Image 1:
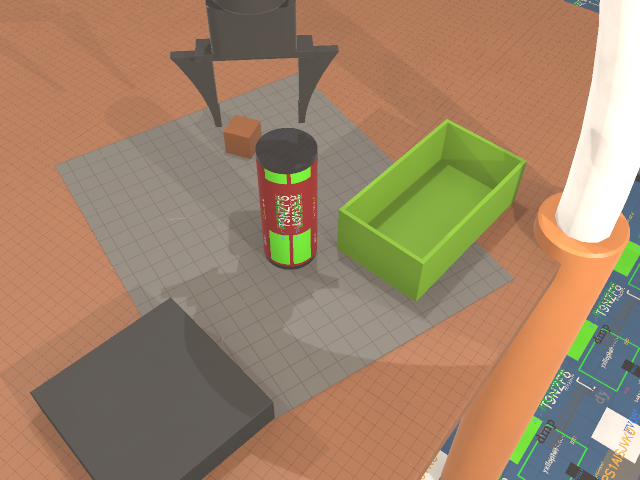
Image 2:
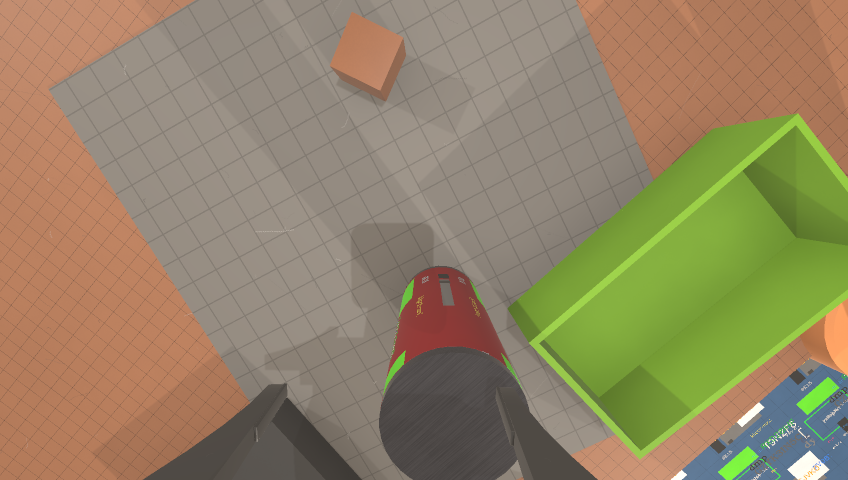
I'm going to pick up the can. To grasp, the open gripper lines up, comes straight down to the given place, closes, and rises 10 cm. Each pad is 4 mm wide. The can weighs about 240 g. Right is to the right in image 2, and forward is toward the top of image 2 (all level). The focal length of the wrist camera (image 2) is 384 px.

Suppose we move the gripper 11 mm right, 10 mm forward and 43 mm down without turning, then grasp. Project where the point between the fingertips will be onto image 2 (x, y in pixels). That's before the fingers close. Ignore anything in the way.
[427, 313]

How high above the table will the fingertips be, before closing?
102 mm

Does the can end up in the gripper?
No

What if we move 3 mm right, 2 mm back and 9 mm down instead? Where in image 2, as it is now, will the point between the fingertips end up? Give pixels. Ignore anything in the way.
[403, 381]

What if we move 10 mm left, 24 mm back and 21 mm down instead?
[369, 420]
